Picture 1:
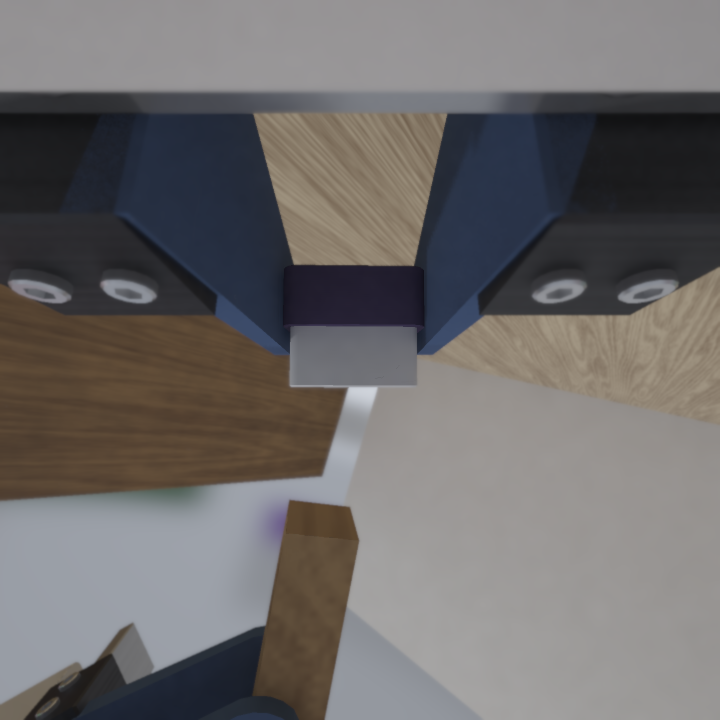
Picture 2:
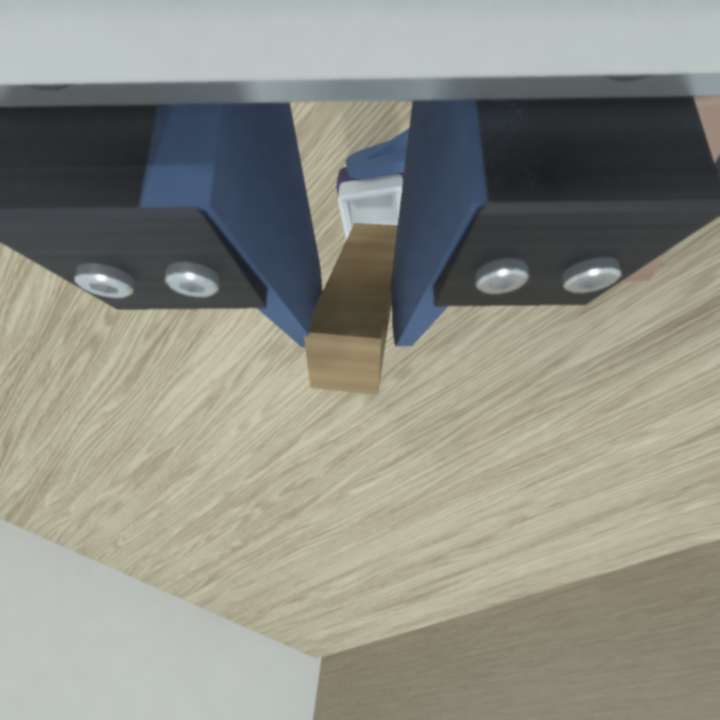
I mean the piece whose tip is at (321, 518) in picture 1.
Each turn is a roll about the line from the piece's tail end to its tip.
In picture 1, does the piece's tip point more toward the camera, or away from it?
Toward
